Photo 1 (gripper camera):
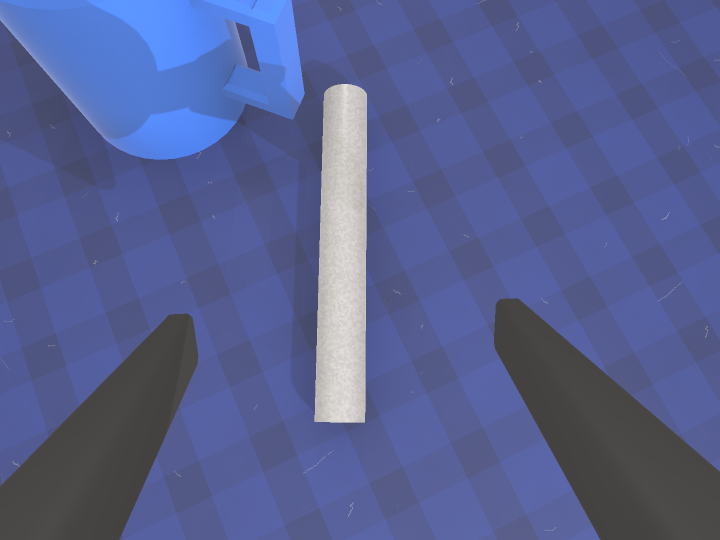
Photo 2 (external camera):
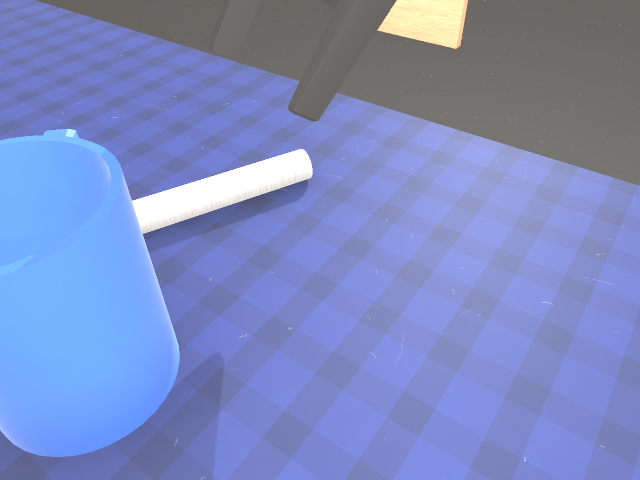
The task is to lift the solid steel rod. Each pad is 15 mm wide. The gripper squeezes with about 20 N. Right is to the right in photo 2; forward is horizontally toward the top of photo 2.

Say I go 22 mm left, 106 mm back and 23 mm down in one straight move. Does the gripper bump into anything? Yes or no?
No
